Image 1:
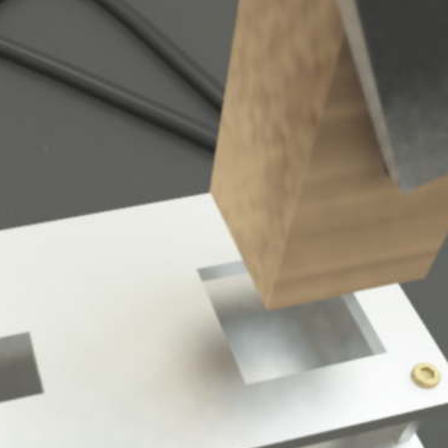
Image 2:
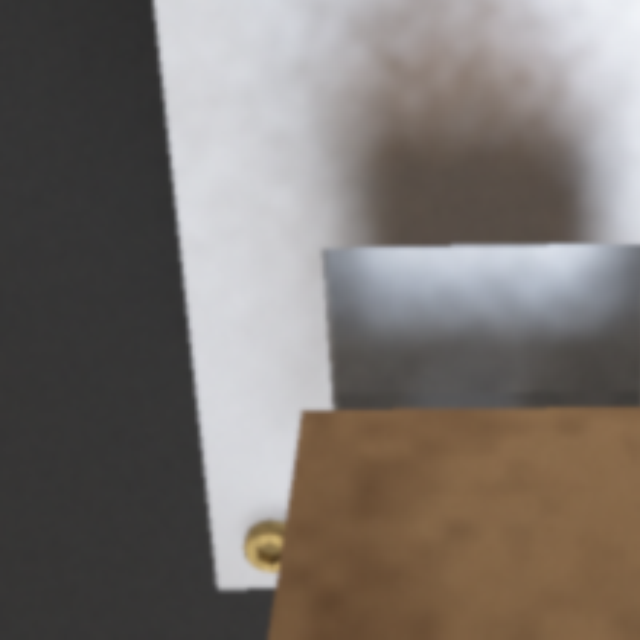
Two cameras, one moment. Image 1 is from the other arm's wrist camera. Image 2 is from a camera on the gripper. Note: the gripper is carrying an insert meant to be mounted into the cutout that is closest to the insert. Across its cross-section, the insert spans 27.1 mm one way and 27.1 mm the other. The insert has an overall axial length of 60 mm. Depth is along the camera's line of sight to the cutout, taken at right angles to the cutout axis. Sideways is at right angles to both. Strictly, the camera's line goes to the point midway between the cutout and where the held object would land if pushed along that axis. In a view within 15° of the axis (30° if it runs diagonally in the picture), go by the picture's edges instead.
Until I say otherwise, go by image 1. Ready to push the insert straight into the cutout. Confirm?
Yes. It's lined up and straight, so guide it straight in.

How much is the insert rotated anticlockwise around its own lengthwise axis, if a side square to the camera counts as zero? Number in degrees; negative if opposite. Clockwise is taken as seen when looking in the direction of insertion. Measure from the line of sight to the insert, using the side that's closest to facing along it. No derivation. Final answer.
36

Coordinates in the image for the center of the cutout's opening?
(288, 309)

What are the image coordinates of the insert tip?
(312, 233)

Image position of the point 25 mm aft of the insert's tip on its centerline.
(349, 113)

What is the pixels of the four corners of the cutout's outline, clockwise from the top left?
(196, 268), (325, 243), (388, 352), (246, 384)

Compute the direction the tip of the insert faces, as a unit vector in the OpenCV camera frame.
[-0.01, 0.61, 0.79]

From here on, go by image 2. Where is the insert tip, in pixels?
(493, 557)

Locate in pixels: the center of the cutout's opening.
(487, 381)

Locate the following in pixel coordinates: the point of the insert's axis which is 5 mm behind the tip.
(495, 608)

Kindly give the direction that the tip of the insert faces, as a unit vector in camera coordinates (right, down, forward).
[0.04, -0.37, 0.93]

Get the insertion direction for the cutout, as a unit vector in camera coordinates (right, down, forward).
[0.04, -0.37, 0.93]

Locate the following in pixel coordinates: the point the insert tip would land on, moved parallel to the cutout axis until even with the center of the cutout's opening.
(489, 382)

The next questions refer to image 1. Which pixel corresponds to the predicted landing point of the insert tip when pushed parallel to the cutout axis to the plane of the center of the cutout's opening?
(288, 308)

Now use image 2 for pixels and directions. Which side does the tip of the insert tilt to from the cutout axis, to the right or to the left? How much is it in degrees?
0°
